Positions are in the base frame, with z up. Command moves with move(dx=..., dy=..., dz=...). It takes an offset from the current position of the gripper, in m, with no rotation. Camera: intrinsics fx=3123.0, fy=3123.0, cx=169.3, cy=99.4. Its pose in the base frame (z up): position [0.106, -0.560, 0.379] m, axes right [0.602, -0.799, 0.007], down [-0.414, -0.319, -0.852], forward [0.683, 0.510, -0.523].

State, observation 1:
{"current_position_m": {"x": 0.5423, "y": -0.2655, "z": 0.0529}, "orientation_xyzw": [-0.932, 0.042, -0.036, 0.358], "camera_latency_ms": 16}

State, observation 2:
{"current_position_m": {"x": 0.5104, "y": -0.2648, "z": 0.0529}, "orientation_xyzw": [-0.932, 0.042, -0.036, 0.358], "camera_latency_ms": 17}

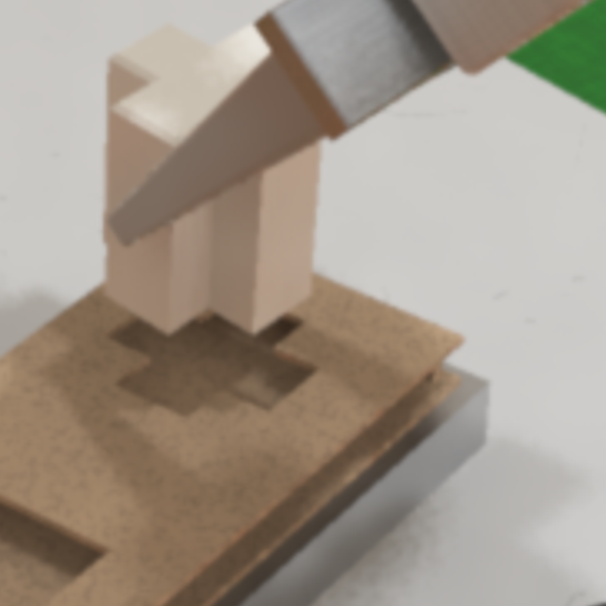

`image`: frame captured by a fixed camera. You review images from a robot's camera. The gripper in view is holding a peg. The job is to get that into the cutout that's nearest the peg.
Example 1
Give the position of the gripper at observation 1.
{"x": 0.5423, "y": -0.2655, "z": 0.0529}
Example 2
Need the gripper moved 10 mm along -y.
move(dx=0.0000, dy=-0.0100, dz=0.0000)
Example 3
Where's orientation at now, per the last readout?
[-0.932, 0.042, -0.036, 0.358]
